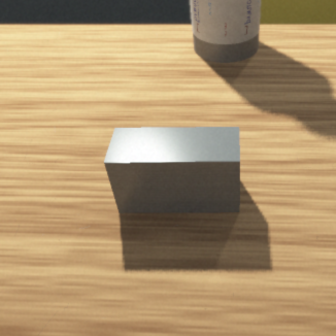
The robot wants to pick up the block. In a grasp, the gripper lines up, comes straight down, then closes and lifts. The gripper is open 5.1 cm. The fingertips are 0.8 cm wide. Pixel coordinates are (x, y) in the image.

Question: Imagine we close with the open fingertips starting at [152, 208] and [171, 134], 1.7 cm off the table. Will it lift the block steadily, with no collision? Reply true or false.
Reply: true
